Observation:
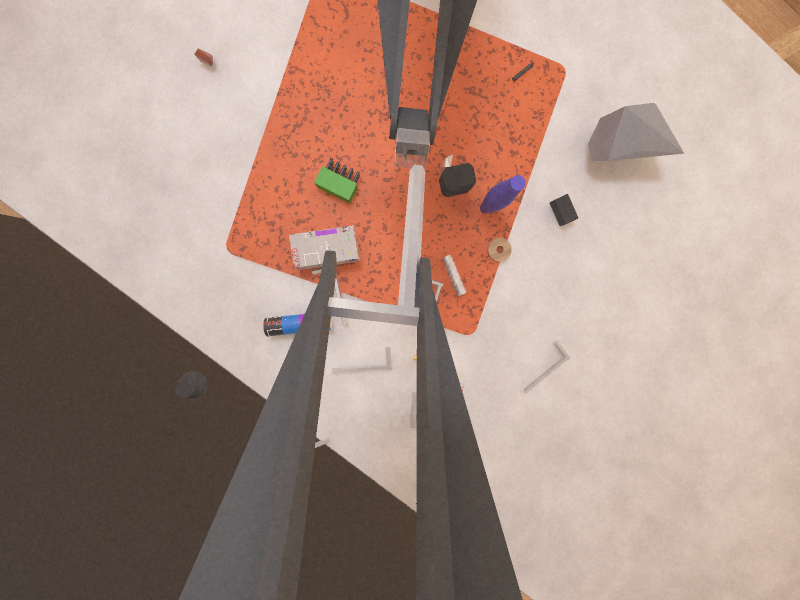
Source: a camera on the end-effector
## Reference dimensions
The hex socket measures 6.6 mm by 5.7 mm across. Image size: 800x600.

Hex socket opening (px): (411, 156)
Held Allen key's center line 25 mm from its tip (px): (414, 216)
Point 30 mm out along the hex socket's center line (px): (411, 210)
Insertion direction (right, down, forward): [0.02, -0.86, 0.51]
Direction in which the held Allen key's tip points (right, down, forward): [0.07, -0.85, 0.52]
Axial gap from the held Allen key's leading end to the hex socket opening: 8 mm
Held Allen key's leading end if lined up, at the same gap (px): (411, 168)
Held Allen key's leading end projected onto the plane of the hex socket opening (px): (417, 157)
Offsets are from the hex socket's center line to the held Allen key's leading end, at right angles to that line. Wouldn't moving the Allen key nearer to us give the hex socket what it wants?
Yes
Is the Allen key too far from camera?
Yes
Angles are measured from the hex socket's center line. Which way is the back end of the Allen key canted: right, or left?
It's canted left.
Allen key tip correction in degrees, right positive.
-3
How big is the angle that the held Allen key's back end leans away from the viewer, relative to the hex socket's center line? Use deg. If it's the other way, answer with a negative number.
-1
